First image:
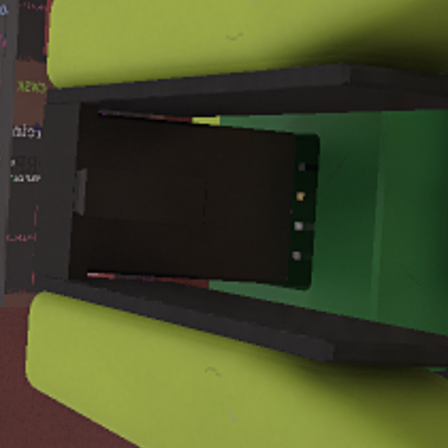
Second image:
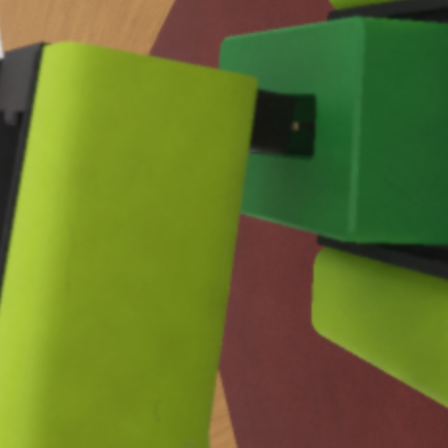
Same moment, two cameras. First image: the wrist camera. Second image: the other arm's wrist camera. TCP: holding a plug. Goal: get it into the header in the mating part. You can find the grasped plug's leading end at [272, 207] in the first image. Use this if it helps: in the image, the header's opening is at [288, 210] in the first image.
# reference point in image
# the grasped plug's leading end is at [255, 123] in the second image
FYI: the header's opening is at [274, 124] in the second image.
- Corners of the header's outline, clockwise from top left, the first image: [267, 133], [320, 133], [310, 292], [257, 283]
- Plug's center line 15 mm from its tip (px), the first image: [140, 196]
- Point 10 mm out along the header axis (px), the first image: [211, 203]
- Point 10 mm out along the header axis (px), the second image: [177, 119]
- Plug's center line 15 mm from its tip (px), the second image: [109, 96]
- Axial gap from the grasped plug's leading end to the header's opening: 2.1 mm
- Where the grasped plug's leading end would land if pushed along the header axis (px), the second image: [275, 125]
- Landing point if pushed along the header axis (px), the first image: [288, 208]

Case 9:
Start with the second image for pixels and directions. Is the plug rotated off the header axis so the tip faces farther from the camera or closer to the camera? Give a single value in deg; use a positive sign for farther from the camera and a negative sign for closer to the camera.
0

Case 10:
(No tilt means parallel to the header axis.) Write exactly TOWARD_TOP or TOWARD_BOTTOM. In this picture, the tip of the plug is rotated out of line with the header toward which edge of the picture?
TOWARD_BOTTOM

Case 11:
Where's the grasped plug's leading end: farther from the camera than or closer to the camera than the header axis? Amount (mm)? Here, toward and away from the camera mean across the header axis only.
0.2 mm closer

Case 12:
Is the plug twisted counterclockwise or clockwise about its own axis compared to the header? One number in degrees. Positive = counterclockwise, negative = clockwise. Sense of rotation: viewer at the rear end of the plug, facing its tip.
0

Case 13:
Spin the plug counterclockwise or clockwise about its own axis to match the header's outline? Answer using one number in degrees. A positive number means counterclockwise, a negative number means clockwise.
0
